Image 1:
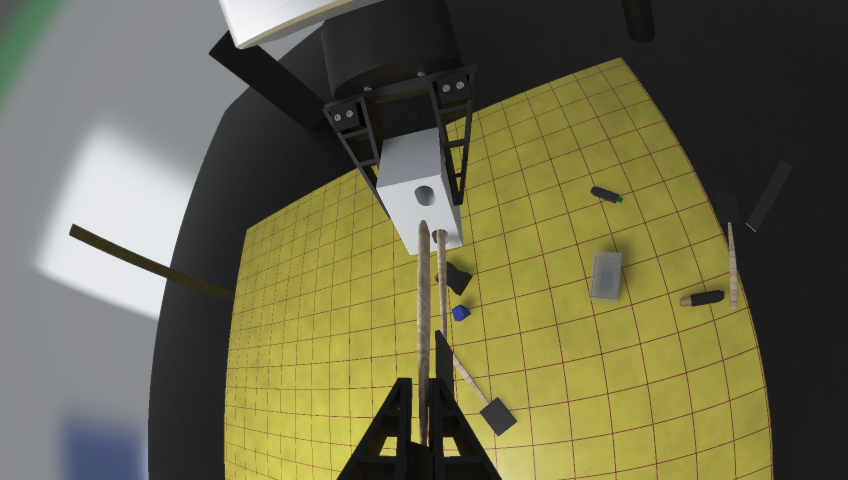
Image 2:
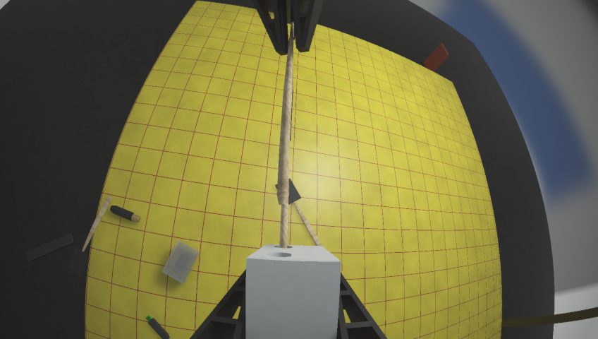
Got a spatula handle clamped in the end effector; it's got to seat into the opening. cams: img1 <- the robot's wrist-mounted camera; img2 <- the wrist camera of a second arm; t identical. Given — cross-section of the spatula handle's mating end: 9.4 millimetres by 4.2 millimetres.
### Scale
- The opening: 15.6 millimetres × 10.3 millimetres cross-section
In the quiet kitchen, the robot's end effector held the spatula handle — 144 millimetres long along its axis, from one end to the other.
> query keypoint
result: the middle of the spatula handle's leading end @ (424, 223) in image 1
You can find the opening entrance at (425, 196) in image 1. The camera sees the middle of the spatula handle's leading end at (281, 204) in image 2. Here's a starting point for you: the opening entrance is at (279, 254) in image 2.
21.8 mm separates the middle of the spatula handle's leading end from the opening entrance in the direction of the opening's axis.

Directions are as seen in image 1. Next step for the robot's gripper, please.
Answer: It's lined up and straight, so push it straight in.
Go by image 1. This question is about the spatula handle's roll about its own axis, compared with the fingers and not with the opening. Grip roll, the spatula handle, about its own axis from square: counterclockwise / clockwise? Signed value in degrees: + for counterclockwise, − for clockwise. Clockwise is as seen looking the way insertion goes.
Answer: +16.3
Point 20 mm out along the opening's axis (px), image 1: (425, 223)
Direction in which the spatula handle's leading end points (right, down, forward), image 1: [0.00, -0.77, 0.64]
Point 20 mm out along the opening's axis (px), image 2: (281, 208)
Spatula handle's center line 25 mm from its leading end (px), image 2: (284, 148)
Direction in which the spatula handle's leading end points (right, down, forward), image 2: [-0.04, 0.97, -0.22]
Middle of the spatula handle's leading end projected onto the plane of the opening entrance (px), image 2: (279, 255)
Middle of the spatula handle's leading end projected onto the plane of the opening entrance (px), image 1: (424, 194)
